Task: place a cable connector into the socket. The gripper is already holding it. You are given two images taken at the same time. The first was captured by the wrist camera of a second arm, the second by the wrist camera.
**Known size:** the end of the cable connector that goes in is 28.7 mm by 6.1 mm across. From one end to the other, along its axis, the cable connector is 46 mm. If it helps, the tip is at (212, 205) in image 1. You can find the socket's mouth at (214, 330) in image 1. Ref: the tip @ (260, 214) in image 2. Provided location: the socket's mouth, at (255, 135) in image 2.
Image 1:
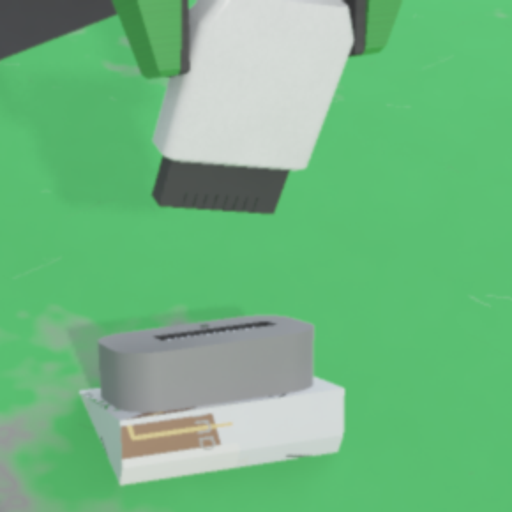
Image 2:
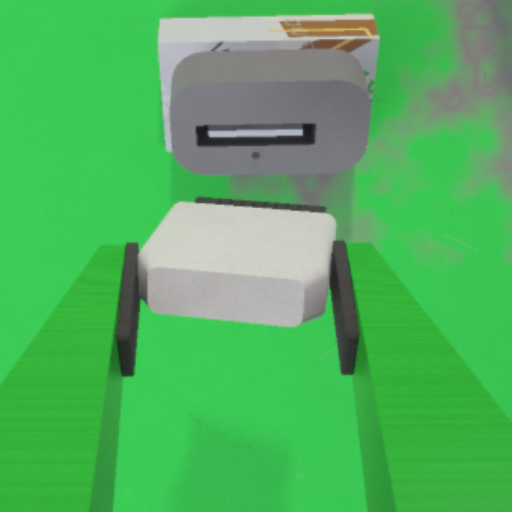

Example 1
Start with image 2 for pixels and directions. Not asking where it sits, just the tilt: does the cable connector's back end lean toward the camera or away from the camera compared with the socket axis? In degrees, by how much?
Toward, 24°

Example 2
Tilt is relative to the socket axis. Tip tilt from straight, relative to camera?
24° away from the camera.

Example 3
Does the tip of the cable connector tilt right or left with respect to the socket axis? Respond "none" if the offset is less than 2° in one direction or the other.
Right
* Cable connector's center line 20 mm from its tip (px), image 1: (240, 119)
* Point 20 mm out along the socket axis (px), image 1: (213, 245)
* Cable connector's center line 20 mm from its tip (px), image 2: (246, 245)
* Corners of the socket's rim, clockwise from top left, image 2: (195, 125), (316, 123), (314, 144), (196, 147)
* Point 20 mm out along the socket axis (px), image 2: (258, 188)
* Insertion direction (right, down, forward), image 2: [0.00, -0.67, 0.75]
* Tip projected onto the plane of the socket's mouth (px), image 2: (255, 135)
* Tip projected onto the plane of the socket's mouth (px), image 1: (214, 330)
